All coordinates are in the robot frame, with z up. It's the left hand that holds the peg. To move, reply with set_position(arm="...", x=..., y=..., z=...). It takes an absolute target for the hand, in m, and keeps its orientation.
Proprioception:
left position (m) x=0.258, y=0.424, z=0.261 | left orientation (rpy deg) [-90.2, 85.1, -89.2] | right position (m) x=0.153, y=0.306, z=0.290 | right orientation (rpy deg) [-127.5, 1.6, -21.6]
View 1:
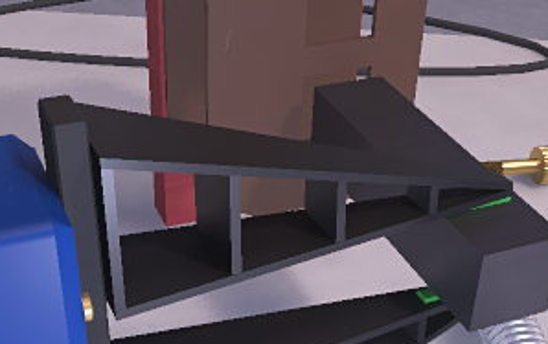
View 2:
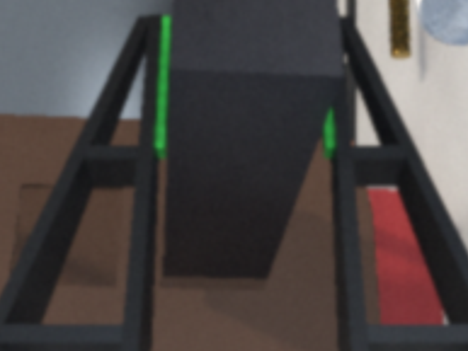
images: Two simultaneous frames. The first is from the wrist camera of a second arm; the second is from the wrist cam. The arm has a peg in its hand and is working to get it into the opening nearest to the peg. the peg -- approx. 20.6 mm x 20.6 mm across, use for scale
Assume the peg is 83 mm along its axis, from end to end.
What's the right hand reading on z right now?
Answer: 0.290 m
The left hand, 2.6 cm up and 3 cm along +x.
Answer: set_position(arm="left", x=0.288, y=0.424, z=0.287)
